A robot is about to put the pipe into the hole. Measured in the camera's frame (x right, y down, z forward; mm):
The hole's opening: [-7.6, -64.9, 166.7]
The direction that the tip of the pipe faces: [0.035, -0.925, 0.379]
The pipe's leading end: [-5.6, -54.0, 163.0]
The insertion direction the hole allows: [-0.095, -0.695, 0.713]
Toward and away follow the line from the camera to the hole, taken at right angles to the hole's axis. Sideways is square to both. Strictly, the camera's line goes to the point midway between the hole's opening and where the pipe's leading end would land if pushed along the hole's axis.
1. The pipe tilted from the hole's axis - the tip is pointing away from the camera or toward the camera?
Toward
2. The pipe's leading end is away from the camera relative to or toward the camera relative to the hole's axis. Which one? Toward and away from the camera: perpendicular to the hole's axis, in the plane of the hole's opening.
Away
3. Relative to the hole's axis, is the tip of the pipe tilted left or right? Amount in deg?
10° right
